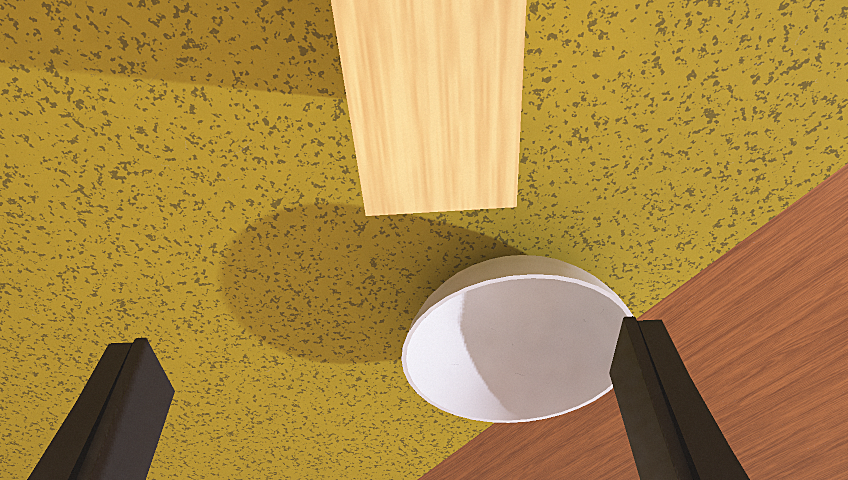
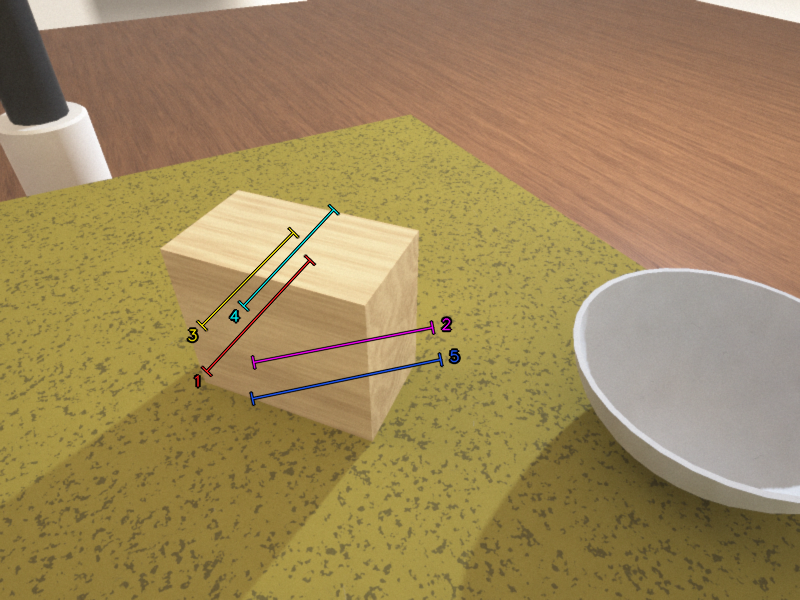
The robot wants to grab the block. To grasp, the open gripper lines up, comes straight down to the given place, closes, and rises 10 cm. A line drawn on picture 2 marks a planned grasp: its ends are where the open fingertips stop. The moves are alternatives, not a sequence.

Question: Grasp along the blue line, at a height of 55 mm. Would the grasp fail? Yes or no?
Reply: Yes

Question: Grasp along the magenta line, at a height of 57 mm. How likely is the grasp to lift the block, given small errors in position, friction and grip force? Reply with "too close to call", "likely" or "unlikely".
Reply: unlikely

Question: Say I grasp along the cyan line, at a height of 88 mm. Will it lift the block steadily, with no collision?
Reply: Yes.

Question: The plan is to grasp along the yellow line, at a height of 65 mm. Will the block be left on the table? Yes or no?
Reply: No
